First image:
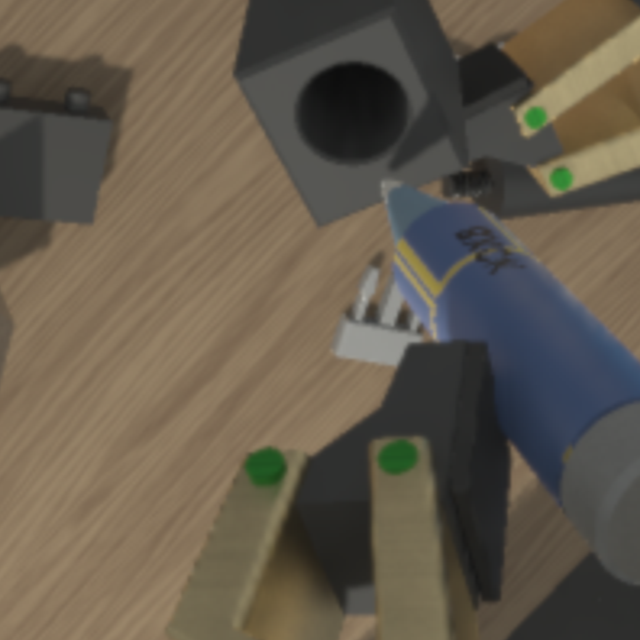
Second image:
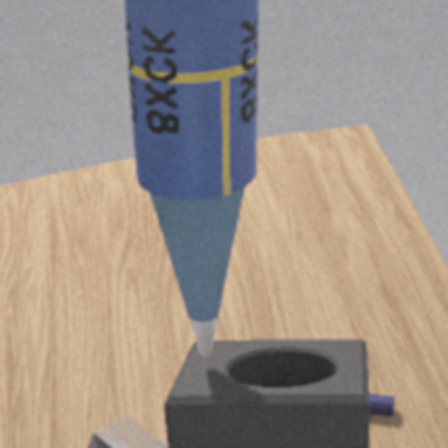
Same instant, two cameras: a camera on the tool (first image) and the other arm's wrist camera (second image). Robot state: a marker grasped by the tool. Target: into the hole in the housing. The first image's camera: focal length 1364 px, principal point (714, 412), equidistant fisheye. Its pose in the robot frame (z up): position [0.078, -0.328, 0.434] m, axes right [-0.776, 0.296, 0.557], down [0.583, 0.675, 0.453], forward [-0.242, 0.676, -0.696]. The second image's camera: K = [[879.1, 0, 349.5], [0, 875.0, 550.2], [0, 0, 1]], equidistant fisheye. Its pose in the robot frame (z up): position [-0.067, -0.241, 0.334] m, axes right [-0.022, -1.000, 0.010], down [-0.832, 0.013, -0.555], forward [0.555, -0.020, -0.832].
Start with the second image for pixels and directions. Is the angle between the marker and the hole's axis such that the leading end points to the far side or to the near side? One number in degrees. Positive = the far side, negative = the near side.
19

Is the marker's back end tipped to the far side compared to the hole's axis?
No
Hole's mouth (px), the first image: (353, 113)
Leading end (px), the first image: (386, 183)
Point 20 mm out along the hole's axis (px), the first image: (351, 174)
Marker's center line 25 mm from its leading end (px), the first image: (430, 234)
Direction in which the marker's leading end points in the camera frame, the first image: [-0.47, -0.46, 0.75]
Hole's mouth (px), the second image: (282, 366)
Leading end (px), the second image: (205, 353)
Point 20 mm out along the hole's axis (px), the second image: (279, 254)
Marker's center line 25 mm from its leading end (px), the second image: (199, 230)
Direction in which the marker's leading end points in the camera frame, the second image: [-0.06, 0.62, 0.78]
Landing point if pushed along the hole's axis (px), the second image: (206, 367)
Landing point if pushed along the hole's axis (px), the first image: (386, 175)

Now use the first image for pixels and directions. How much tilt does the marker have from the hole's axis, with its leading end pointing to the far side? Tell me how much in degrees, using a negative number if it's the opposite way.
11

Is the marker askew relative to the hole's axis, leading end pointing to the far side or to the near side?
Far side

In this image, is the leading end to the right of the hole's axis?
Yes
